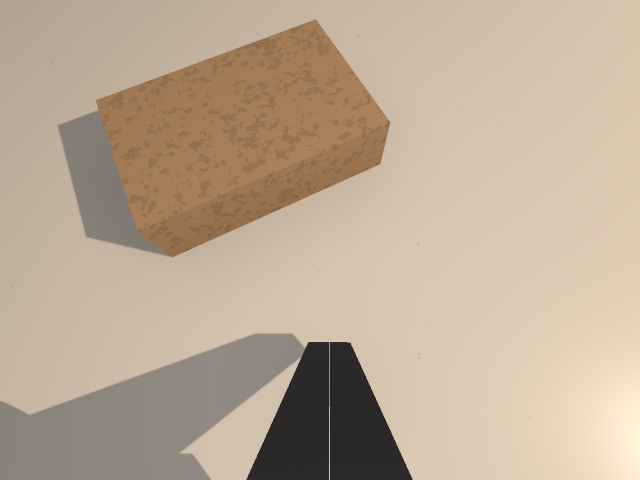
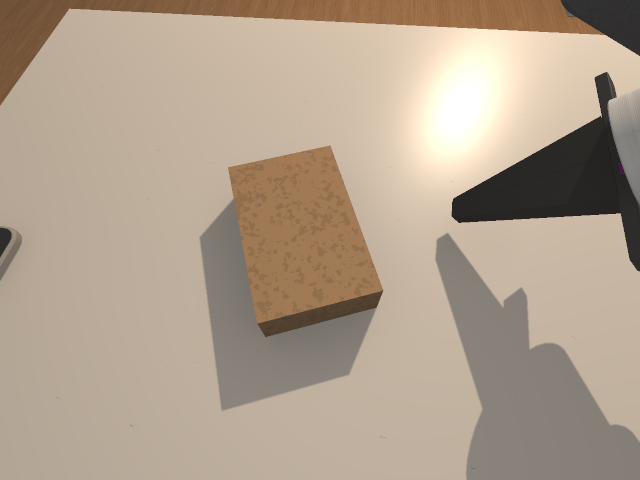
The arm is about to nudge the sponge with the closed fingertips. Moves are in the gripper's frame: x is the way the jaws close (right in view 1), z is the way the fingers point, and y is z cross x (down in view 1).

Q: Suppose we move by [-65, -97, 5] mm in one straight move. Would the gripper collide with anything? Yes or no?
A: No

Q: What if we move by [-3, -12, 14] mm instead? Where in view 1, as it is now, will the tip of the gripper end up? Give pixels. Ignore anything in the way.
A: [322, 298]

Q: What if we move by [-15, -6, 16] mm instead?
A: [290, 307]

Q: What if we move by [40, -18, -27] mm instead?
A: [486, 361]
